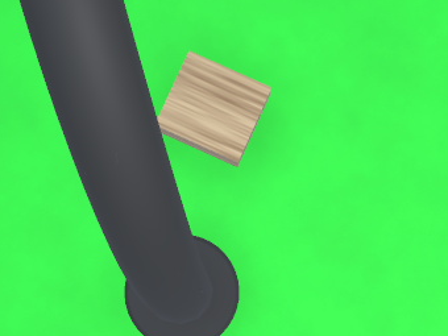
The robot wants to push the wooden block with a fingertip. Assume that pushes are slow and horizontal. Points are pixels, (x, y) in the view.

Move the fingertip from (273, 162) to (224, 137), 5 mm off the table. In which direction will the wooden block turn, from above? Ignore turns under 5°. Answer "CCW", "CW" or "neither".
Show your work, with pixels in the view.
In the view, it goes mostly left.
The center of mass is at (213, 110).
The push's line passes below the center of mass.
Pushing left, below the center of mass, turns it clockwise.
Answer: CW
